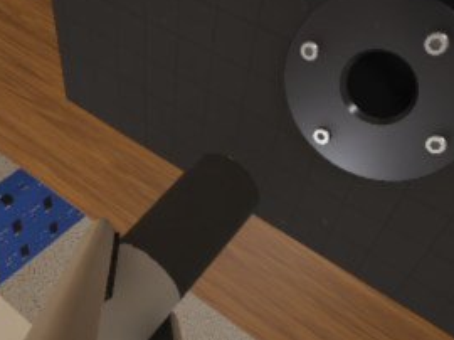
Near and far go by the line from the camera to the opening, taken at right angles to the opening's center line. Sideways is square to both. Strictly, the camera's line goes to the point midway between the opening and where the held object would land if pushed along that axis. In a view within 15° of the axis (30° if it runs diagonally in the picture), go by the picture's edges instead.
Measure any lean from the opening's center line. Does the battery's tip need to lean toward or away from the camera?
It needs to lean away from the camera.

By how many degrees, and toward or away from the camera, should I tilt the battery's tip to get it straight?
2 degrees, away from the camera.

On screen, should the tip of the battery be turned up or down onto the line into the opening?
down

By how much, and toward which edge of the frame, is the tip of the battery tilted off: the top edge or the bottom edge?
5° toward the top edge

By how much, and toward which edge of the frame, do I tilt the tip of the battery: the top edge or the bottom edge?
5° toward the bottom edge

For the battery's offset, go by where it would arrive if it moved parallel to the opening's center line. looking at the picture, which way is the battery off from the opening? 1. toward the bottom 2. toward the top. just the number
2

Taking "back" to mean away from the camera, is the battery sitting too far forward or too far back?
too far back
